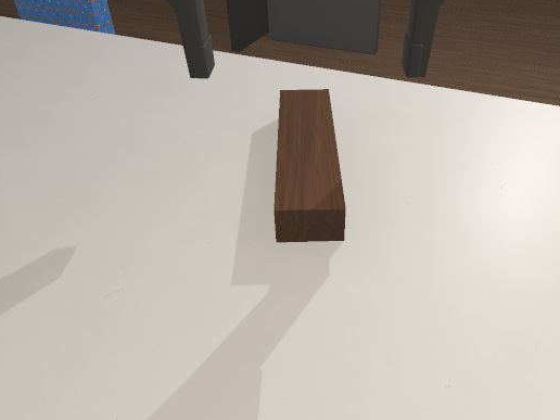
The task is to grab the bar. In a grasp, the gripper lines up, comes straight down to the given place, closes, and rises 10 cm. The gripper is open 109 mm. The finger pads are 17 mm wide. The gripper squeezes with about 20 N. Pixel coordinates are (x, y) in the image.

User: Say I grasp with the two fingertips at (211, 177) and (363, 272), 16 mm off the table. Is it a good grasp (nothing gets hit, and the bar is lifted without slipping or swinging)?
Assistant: No.
